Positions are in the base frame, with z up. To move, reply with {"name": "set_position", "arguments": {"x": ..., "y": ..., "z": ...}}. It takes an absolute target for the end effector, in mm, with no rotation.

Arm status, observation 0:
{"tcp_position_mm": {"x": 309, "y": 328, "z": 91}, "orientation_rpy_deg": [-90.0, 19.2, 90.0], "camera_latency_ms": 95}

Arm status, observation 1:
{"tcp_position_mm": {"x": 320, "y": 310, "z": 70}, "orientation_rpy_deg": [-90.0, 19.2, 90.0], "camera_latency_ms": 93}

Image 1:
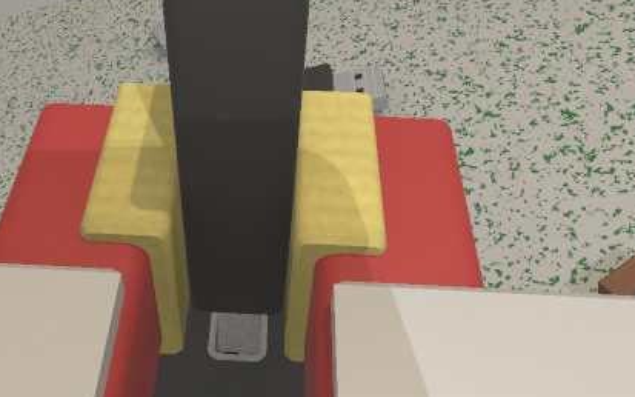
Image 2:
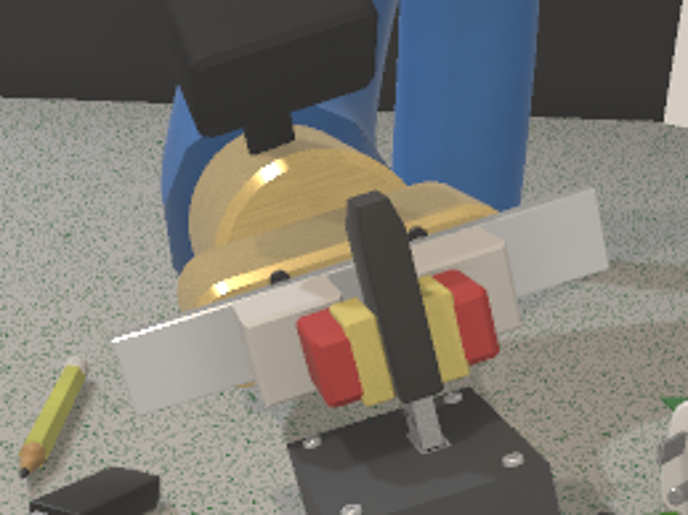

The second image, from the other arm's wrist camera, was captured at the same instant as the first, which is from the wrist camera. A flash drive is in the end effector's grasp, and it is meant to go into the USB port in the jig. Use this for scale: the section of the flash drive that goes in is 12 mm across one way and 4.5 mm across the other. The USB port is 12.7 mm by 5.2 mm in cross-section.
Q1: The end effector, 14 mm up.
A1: {"name": "set_position", "arguments": {"x": 320, "y": 310, "z": 84}}

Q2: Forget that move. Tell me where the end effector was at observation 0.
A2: {"x": 309, "y": 328, "z": 91}

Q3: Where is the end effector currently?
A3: {"x": 320, "y": 310, "z": 70}
